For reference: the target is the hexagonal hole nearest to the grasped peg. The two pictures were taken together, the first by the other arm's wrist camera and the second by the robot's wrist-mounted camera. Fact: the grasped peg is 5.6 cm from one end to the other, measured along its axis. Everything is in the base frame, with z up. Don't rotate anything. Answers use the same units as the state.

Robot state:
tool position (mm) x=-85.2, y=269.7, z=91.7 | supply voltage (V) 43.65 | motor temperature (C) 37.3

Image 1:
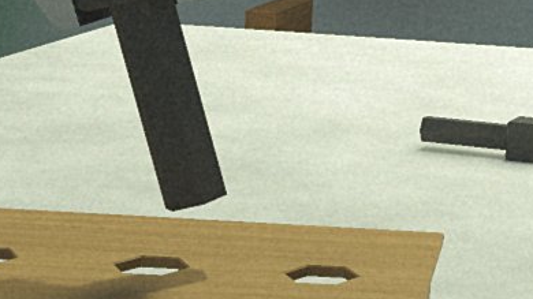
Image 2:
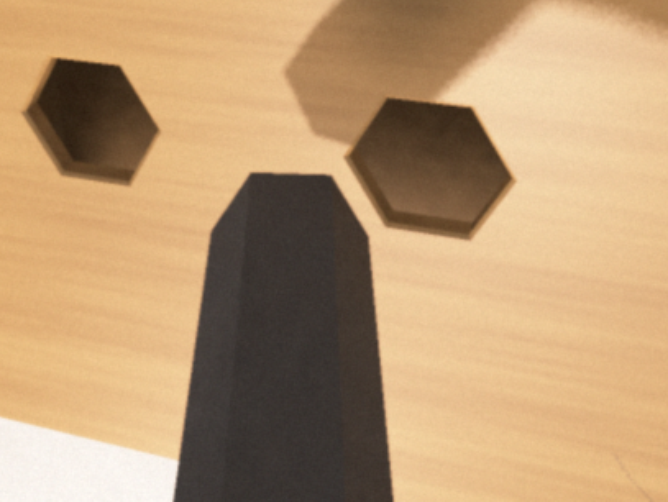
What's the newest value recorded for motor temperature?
37.3 C

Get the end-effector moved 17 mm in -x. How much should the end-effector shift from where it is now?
x=-17.0, y=0.0, z=0.0

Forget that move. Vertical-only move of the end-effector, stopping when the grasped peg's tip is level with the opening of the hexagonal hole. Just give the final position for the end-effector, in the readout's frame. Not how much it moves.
x=-85.2, y=269.7, z=79.2
